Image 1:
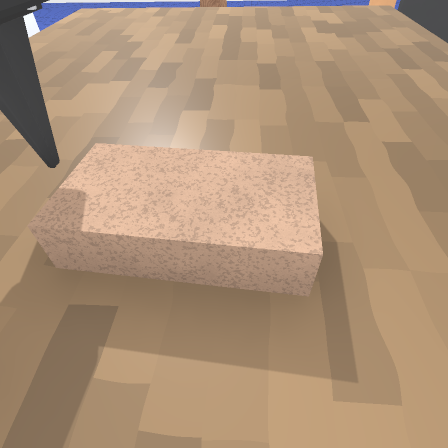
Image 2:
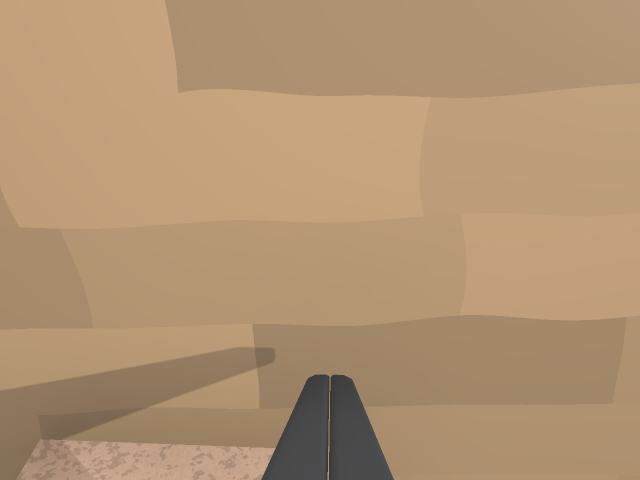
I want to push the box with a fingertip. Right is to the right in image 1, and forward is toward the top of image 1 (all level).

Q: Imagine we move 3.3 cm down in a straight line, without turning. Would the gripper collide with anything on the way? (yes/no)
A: yes
